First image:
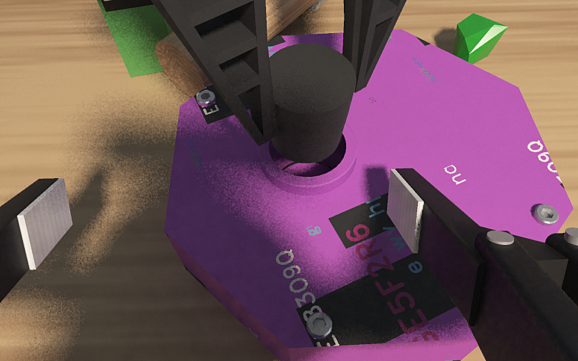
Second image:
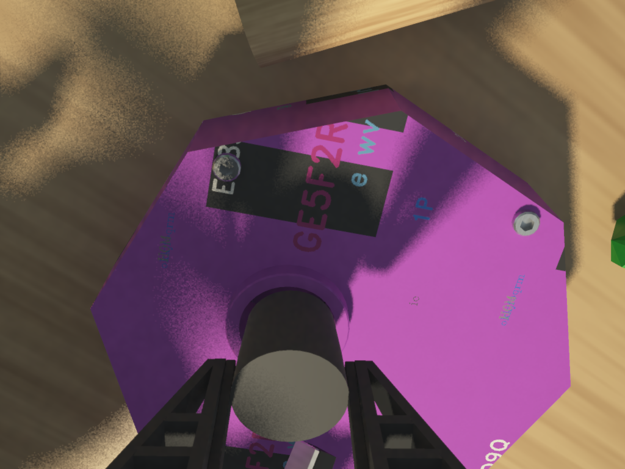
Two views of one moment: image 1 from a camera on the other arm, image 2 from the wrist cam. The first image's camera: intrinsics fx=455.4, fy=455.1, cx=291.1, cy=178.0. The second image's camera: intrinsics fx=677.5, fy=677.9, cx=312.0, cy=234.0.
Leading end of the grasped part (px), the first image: (305, 134)
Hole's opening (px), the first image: (307, 145)
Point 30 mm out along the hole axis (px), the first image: (306, 76)
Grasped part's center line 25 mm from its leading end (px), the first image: (308, 80)
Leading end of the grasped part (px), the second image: (290, 327)
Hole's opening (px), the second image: (287, 329)
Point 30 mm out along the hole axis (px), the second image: (285, 402)
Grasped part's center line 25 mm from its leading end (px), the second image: (289, 393)
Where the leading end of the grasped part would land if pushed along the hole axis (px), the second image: (290, 322)
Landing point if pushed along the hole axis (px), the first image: (305, 139)
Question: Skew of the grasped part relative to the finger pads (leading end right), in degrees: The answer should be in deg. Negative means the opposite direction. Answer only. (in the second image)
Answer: 0
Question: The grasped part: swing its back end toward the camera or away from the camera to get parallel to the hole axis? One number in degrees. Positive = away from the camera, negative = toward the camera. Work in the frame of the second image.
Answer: -4
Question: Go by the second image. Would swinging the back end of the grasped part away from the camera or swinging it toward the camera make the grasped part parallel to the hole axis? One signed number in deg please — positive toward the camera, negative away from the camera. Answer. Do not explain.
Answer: 4
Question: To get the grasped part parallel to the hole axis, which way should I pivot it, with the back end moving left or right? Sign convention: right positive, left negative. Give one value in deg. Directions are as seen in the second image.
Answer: 0
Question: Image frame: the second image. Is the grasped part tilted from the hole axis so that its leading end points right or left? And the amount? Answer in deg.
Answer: 0°
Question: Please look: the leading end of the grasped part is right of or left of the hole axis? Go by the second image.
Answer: Right
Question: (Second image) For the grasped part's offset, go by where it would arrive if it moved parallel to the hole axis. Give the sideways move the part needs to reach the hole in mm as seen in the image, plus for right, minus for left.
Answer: -0.8 mm
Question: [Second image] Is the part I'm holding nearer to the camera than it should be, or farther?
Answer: It's nearer than it should be.
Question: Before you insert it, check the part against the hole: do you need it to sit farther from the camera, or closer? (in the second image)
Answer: Farther
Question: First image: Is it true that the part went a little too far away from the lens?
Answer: Yes
